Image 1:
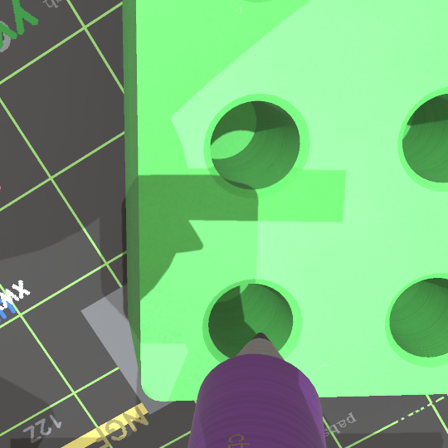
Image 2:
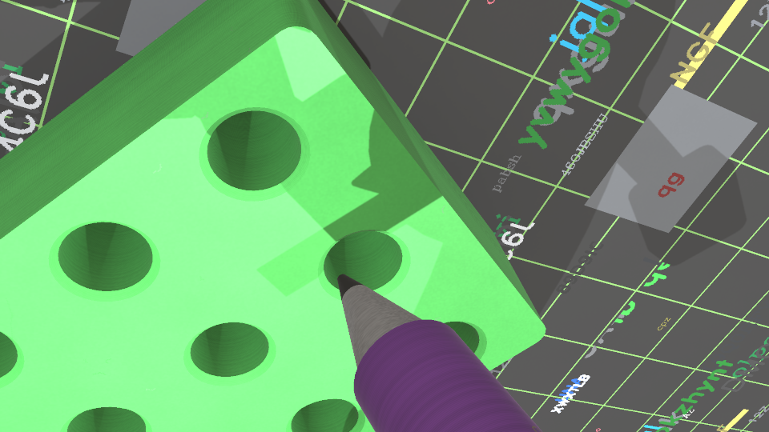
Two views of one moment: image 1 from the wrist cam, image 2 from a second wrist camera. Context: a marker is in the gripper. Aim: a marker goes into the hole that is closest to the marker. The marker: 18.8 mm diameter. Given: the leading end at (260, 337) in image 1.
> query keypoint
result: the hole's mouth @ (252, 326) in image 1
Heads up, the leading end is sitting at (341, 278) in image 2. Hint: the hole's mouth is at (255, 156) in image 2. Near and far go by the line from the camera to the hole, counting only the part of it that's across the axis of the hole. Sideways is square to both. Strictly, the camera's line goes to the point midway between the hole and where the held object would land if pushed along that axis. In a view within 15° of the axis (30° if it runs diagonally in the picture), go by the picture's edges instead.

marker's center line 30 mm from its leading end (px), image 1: (257, 413)
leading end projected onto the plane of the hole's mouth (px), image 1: (224, 277)
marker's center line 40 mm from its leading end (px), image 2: (443, 417)
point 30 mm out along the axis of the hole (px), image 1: (286, 382)
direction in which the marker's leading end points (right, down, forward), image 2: [-0.41, -0.43, 0.80]
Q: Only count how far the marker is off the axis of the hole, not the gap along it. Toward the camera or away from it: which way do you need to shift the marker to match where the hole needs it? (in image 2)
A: Toward
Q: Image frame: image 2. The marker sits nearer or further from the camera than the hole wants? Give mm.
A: Further, 7.9 mm.
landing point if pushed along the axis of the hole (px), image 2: (314, 175)
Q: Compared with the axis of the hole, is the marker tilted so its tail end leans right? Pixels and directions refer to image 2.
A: yes
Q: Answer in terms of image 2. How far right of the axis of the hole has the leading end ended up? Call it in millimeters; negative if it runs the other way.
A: 11.8
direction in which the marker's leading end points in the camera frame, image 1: [0.27, -0.25, 0.93]
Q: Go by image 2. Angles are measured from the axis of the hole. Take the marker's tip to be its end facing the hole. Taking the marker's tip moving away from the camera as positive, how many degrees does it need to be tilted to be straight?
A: -6.9°
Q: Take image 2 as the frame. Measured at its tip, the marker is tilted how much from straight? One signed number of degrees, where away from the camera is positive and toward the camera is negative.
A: +6.9°
